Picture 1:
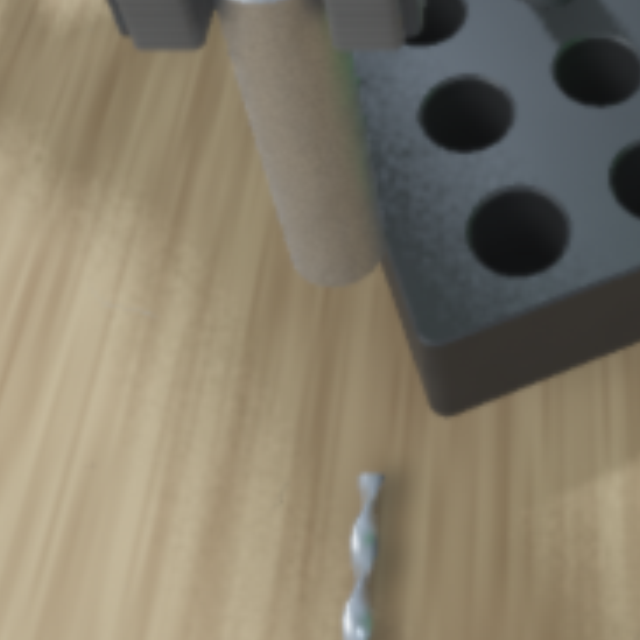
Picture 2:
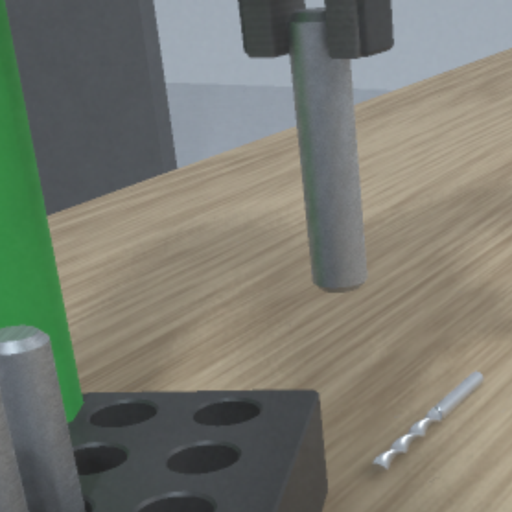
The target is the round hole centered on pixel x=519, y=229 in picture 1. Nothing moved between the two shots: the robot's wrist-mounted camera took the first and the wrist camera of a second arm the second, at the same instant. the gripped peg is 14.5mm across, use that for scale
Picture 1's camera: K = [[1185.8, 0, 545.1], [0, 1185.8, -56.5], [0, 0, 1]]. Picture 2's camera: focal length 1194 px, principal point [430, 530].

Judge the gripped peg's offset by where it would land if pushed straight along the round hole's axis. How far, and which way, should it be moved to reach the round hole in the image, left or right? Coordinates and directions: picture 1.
29.8 mm right
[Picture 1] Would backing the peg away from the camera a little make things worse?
No
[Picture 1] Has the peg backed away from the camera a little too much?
No
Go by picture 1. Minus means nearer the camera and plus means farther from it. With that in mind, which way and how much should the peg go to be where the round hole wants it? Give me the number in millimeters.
+16.3 mm
